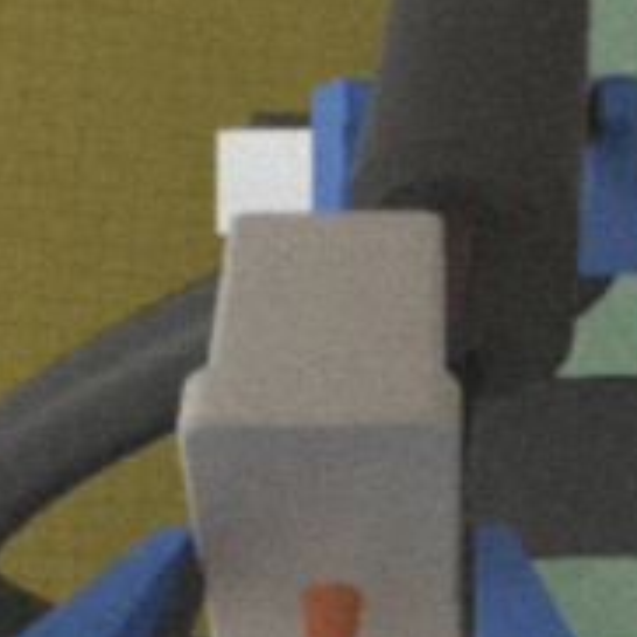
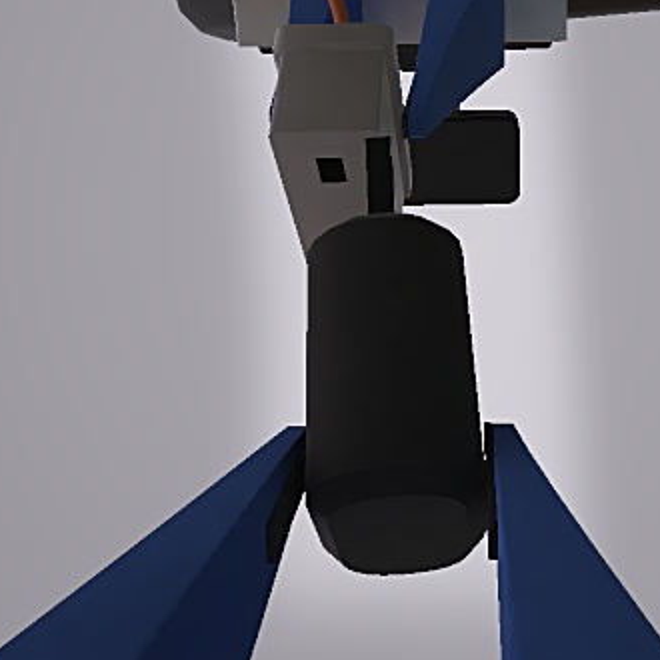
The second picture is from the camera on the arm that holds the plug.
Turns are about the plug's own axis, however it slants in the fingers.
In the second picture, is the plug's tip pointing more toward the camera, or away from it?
Away
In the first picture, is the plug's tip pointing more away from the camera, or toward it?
Toward
